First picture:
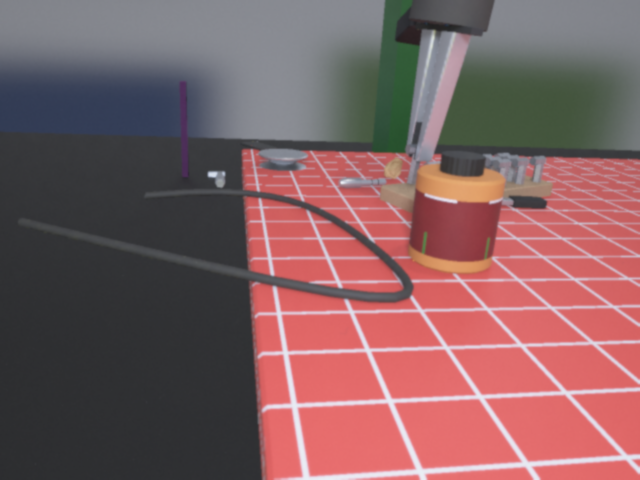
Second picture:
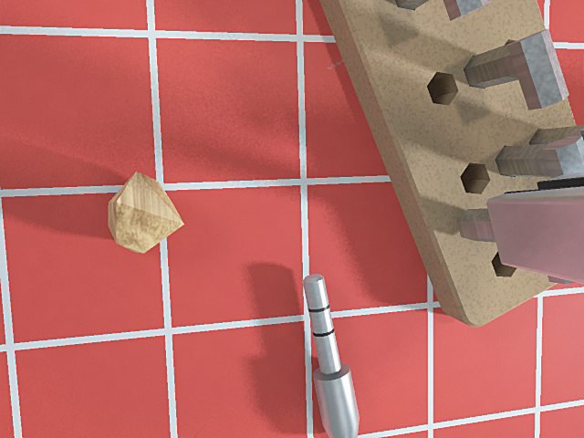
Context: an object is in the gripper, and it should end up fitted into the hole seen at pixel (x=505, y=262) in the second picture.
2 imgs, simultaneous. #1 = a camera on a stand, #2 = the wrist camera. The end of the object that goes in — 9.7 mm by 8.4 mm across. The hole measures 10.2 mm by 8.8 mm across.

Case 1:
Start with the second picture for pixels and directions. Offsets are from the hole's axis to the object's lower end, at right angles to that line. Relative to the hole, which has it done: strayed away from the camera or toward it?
toward

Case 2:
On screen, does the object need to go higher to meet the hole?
No

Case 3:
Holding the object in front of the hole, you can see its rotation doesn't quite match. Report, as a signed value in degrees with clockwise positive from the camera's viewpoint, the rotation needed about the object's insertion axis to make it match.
-9 degrees

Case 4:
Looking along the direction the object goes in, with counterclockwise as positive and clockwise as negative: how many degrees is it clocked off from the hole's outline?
-9°

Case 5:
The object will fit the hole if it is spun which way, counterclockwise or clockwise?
counterclockwise

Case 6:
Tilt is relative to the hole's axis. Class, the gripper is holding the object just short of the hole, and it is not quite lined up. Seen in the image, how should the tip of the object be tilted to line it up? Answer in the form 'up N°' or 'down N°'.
up 6°

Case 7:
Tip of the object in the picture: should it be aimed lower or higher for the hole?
higher
